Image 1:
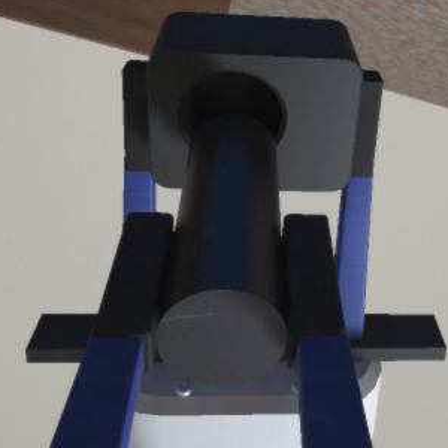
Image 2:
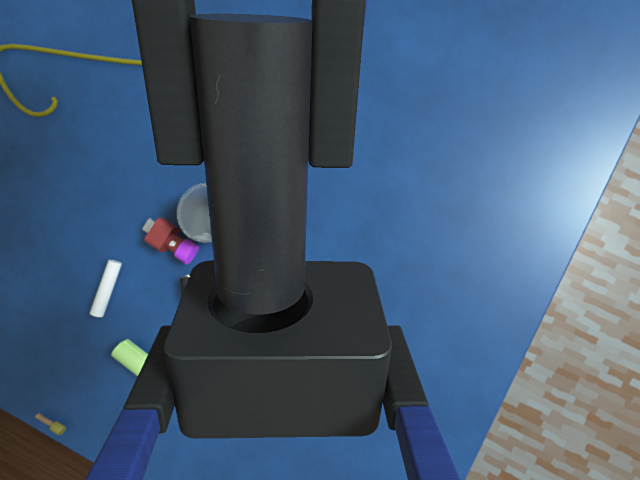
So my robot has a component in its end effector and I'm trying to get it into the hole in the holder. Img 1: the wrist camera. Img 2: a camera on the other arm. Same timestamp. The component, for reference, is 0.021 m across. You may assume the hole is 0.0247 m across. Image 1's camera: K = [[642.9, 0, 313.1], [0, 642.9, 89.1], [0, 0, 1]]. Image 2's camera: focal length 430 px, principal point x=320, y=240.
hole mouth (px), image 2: x=261, y=297
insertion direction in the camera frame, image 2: [-0.04, 0.86, 0.51]
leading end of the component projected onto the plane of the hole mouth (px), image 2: x=261, y=309

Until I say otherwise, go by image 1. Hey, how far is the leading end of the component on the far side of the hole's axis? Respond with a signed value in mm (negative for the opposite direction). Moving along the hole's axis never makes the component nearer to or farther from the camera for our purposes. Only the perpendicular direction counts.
5.2

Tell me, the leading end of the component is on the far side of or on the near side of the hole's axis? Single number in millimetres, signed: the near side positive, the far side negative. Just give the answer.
-5.2
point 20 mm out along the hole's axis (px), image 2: x=258, y=230
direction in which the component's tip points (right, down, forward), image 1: [-0.08, -0.43, 0.90]
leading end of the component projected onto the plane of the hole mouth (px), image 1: x=234, y=137
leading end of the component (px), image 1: x=233, y=152
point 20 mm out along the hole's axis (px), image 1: x=229, y=162
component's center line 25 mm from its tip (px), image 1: x=229, y=215
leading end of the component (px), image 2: x=261, y=286
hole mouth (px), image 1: x=232, y=119
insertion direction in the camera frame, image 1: [-0.08, -0.43, 0.90]
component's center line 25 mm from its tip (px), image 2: x=258, y=191
